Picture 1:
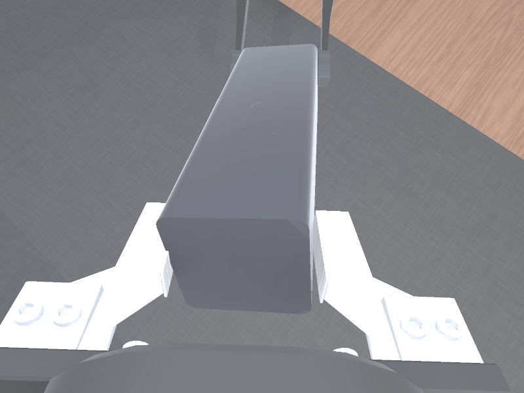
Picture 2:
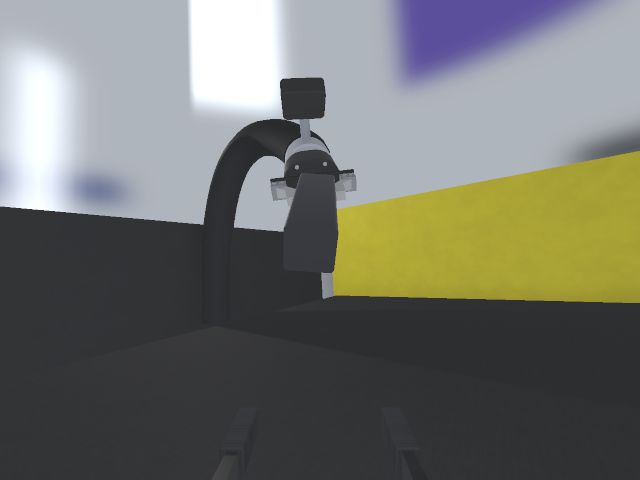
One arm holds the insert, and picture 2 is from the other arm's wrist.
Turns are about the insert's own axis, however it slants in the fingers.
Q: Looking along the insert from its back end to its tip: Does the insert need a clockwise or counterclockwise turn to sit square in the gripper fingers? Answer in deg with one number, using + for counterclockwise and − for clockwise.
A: -9
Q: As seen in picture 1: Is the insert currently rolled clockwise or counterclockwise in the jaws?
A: Counterclockwise
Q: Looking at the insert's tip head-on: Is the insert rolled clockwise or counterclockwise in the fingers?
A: Clockwise
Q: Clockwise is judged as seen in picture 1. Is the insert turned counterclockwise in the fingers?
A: Yes
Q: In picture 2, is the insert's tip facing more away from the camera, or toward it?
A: Toward
